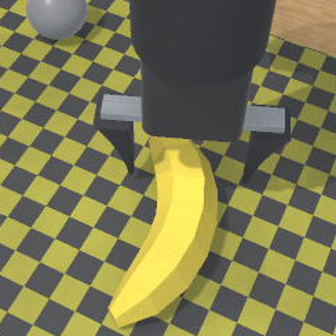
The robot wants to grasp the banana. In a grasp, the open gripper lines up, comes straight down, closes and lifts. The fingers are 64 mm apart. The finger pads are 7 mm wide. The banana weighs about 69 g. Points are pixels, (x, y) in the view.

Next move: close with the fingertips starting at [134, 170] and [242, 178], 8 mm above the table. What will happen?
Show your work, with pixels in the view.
Way in: clear.
The fingers overlap it by 21 mm from their tips.
Width at the pads: 34 mm
Once gripped, the pads press on it about 10° from head-on.
Weight: about 69 g
Center of mass: [174, 217], 32 mm horizontally from the middle of where it's gripped
The pads can hold that.
Answer: It's held firmly, and lifts cleanly.
